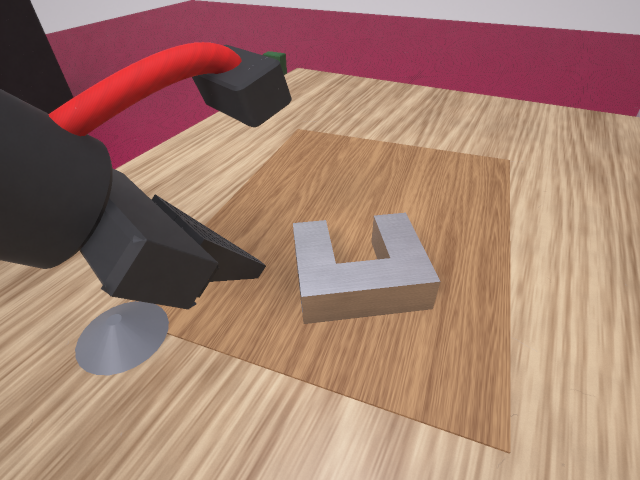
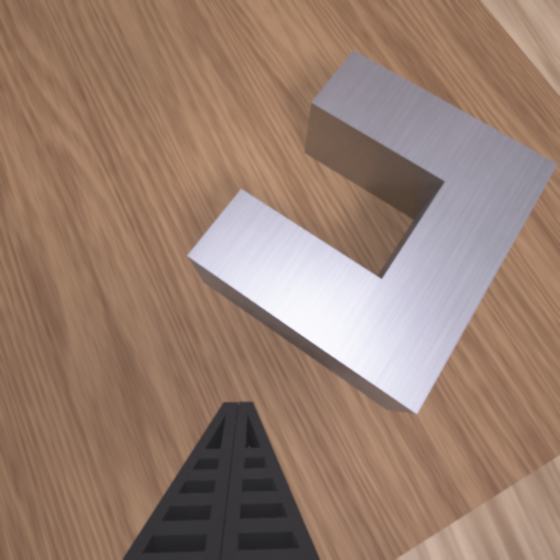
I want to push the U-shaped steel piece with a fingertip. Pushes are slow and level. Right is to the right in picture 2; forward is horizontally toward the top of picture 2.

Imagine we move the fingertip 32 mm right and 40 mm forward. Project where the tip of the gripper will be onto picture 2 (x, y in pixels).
[336, 292]

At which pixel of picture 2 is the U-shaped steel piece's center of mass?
[382, 234]

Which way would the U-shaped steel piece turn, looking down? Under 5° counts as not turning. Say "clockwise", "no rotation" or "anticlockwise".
no rotation
